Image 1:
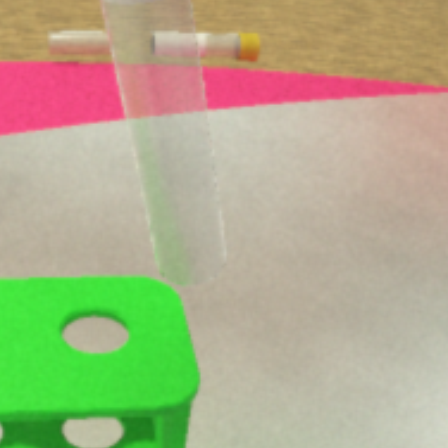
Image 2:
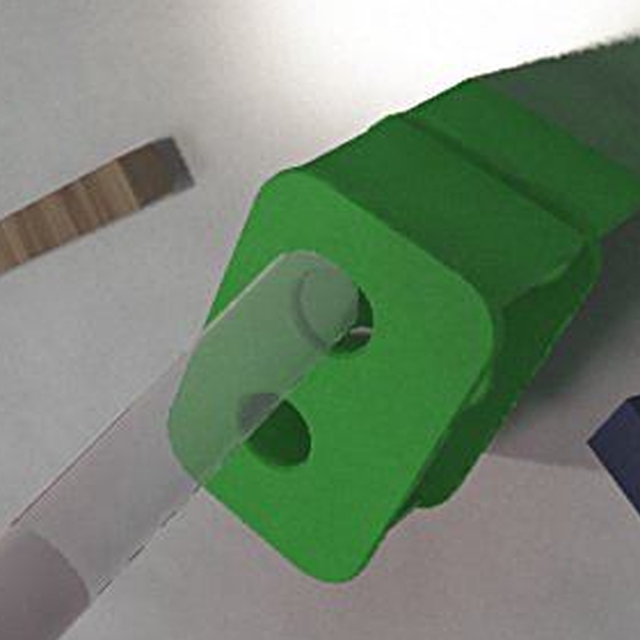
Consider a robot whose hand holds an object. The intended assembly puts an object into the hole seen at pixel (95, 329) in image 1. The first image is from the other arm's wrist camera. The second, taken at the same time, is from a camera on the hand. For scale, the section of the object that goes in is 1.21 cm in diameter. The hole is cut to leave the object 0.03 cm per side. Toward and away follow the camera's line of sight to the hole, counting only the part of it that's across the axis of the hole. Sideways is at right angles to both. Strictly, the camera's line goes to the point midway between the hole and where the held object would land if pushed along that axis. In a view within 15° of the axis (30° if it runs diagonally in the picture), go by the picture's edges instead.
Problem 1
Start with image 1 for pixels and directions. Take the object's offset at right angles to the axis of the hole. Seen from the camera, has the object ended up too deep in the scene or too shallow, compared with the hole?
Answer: Too shallow
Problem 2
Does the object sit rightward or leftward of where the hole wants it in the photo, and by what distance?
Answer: Rightward, 16.3 mm
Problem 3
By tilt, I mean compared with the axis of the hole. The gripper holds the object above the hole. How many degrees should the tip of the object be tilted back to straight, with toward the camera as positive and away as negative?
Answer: +8°
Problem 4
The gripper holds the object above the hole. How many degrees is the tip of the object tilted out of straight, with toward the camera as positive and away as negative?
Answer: -8°
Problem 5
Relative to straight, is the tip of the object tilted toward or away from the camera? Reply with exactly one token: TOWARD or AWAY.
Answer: AWAY
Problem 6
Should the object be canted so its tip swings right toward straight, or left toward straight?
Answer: Left
